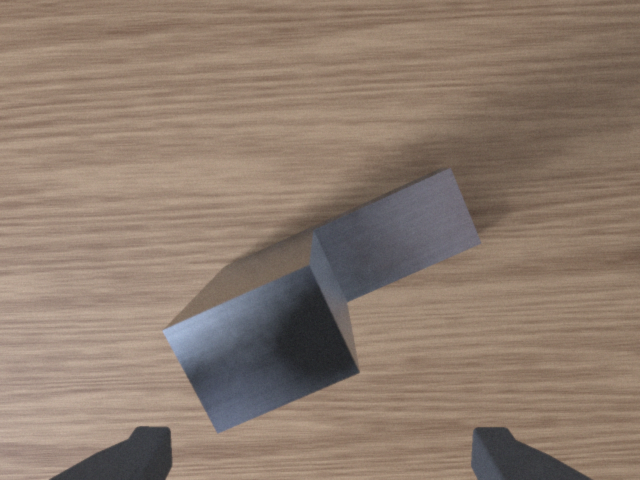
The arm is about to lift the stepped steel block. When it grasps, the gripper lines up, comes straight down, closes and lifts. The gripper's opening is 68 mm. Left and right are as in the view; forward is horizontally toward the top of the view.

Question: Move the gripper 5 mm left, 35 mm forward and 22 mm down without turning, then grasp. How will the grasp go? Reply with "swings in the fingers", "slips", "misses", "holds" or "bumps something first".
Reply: holds

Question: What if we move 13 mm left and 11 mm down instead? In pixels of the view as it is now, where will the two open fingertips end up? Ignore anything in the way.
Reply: (135, 419) and (406, 420)
